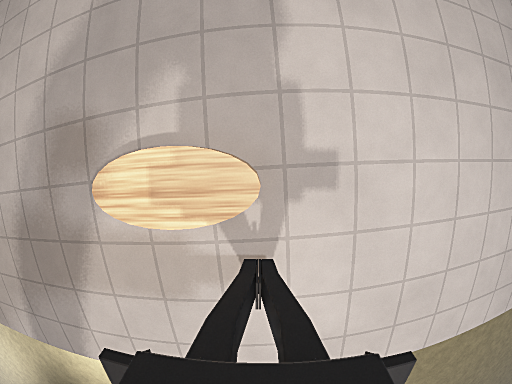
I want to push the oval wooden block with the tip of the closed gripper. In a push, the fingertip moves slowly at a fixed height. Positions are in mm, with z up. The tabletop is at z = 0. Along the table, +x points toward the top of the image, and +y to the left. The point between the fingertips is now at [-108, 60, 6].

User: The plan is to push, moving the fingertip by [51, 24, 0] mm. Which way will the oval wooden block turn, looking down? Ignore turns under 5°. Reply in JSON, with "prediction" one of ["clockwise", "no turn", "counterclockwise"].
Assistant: {"prediction": "counterclockwise"}

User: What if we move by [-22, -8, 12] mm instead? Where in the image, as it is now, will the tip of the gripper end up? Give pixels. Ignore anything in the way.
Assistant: [271, 308]

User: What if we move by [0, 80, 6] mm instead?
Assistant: [139, 269]
